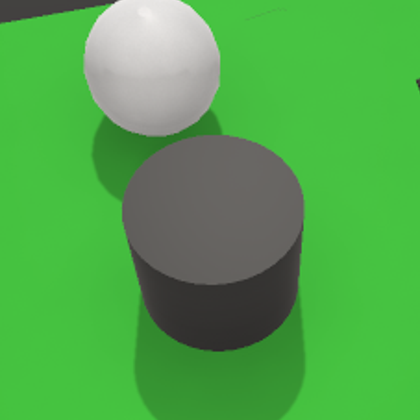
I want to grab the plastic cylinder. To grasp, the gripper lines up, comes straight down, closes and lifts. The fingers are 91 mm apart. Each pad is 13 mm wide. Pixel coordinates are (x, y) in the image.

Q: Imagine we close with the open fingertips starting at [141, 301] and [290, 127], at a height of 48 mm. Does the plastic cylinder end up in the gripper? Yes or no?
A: Yes
